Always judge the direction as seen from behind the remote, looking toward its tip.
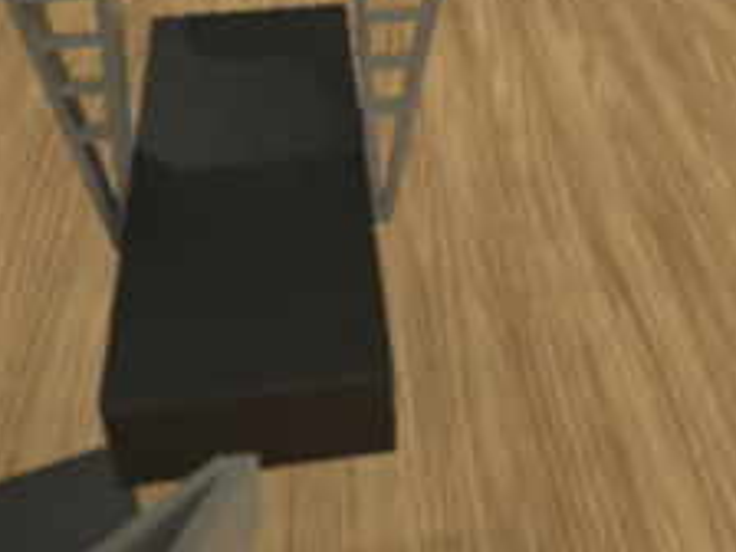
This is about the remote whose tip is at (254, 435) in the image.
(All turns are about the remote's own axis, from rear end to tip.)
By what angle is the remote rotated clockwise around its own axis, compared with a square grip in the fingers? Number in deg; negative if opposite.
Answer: 0
